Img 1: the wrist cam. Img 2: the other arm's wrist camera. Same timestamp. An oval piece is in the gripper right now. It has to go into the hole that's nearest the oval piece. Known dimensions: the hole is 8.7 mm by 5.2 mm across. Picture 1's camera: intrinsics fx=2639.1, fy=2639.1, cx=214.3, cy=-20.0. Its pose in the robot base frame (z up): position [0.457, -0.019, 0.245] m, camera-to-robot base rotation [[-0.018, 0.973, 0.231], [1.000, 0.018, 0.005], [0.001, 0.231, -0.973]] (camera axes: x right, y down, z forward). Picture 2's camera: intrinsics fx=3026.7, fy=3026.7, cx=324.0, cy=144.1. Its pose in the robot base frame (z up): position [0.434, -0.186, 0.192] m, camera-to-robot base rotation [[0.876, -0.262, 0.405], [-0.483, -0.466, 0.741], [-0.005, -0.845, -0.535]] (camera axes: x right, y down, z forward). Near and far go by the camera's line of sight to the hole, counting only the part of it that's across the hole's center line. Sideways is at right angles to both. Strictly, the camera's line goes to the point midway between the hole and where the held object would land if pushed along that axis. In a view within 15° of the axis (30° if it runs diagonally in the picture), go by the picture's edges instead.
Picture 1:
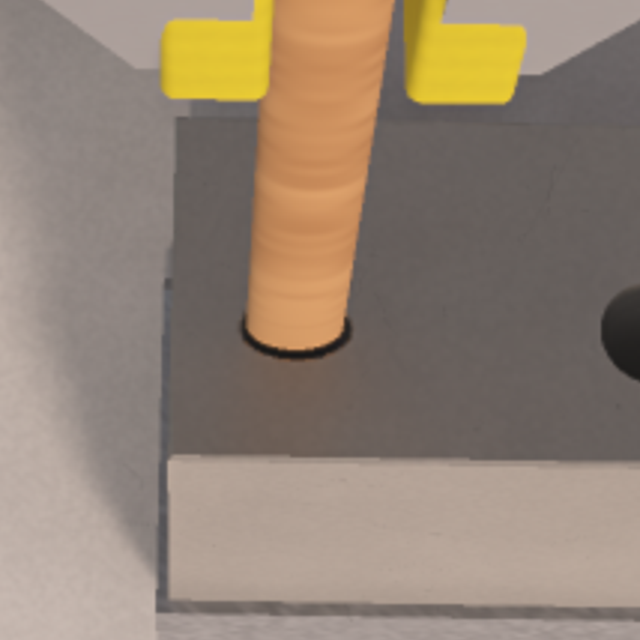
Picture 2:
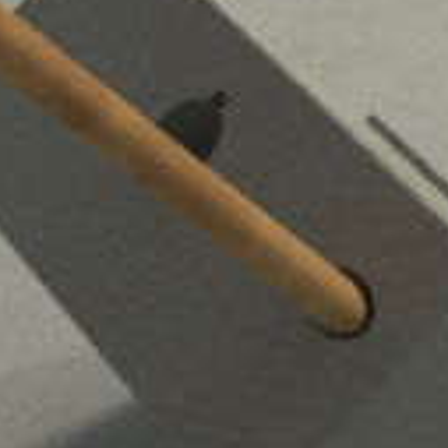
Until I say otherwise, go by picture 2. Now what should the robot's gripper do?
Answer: It's lined up and straight, so push it straight in.
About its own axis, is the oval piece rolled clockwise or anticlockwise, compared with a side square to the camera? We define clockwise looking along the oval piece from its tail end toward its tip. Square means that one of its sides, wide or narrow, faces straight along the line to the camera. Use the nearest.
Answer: clockwise
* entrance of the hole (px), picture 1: (295, 327)
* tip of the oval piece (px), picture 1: (294, 324)
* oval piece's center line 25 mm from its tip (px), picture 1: (307, 205)
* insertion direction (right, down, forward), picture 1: [-0.01, 0.45, 0.89]
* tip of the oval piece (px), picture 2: (336, 303)
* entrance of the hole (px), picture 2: (338, 301)
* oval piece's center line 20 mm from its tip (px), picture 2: (188, 187)
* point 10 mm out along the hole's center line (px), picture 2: (266, 245)
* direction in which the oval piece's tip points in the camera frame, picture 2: [0.57, 0.48, 0.67]
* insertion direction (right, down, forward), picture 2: [0.57, 0.48, 0.67]
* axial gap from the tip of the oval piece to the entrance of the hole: 0 mm
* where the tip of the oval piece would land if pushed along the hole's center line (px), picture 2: (337, 304)
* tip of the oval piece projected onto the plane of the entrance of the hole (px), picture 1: (294, 325)
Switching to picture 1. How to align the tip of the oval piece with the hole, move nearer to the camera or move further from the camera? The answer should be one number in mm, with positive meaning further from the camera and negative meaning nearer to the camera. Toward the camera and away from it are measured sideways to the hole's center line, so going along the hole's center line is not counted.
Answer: 0
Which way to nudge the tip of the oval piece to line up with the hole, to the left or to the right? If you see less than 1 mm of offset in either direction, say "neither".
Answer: neither
